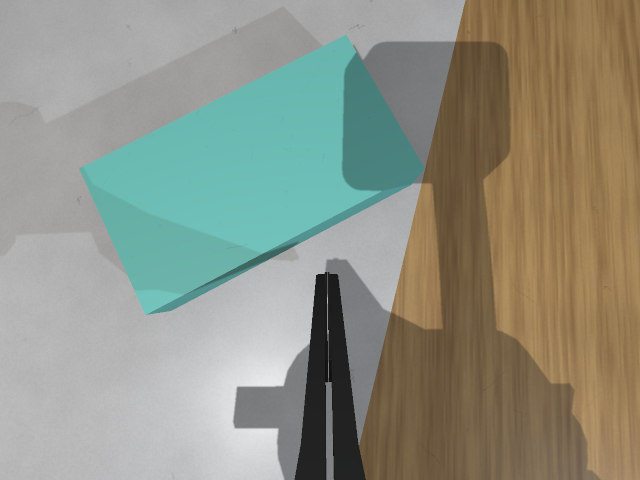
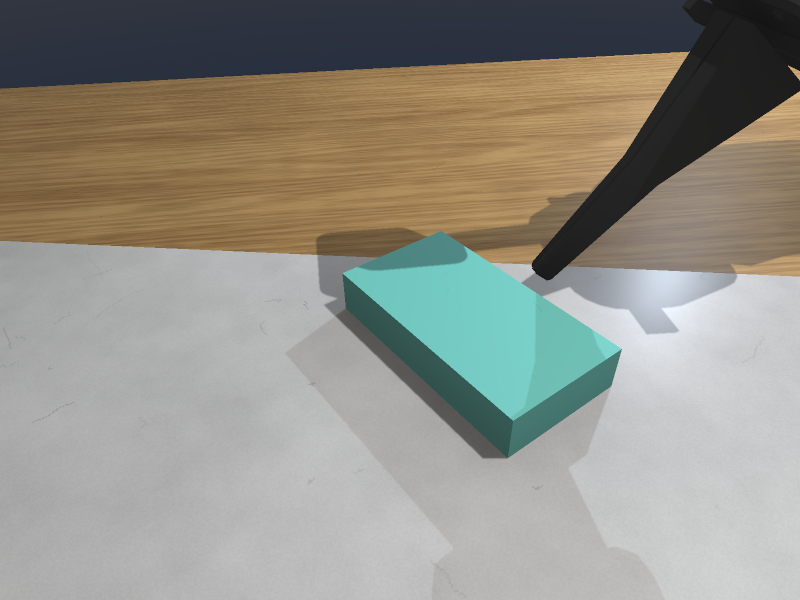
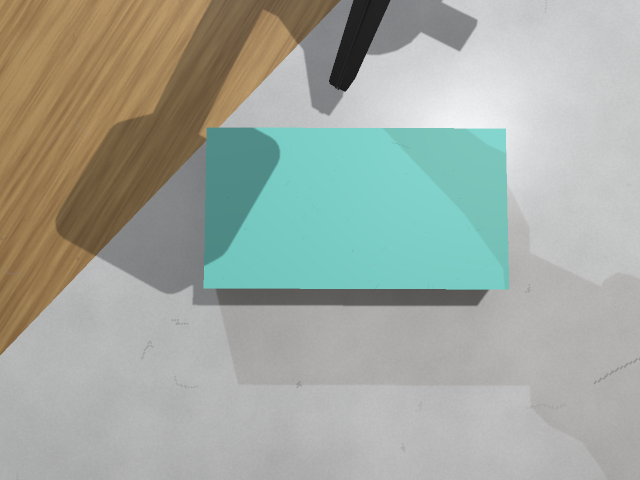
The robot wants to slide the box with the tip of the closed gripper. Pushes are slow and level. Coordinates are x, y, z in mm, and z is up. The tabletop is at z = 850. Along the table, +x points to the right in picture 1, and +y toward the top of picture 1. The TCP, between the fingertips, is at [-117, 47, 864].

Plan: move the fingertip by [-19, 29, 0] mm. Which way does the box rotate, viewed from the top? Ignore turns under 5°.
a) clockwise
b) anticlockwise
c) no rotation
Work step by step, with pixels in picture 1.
The push goes from [327, 282] to [273, 200].
In picture 1, it goes mostly up.
The center of mass is at [255, 177].
The push's line passes through the center of mass.
Pushing up, through the center of mass, slides it with almost no turn.
Answer: c
